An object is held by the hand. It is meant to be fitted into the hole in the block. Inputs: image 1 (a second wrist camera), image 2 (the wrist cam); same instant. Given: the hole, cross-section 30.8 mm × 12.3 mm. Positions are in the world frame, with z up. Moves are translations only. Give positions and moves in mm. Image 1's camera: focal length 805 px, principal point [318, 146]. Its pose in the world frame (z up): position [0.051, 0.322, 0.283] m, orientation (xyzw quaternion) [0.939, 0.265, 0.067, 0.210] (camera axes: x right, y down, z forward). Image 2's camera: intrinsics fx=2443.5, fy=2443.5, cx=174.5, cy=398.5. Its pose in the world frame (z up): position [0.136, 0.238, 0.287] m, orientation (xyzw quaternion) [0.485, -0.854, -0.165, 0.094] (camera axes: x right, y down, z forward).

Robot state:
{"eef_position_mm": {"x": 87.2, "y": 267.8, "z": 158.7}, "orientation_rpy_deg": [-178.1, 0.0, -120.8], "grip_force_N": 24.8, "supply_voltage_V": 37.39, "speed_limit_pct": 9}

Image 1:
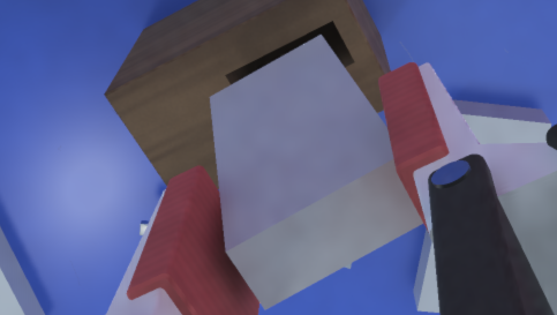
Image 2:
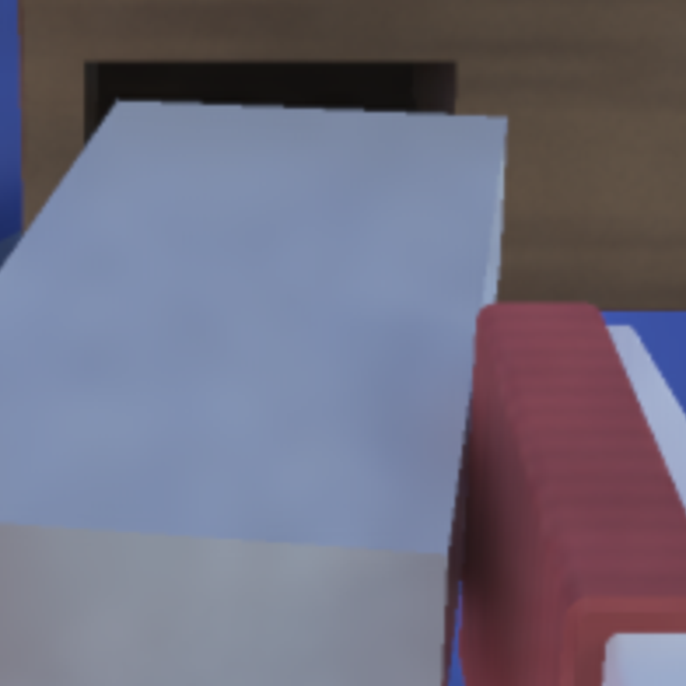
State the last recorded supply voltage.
37.39 V
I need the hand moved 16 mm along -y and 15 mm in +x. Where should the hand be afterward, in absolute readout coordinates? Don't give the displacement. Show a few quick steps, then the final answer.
Now at {"x": 87.2, "y": 267.8, "z": 158.7}
Move by {"x": 15.0, "y": -16.0, "z": 0.0}
x: 87.2 + 15.0 = 102.2
y: 267.8 - 16.0 = 251.8
z: 158.7 + 0.0 = 158.7
Answer: {"x": 102.2, "y": 251.8, "z": 158.7}
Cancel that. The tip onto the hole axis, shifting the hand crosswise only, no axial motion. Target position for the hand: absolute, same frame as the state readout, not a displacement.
{"x": 89.4, "y": 269.7, "z": 158.7}
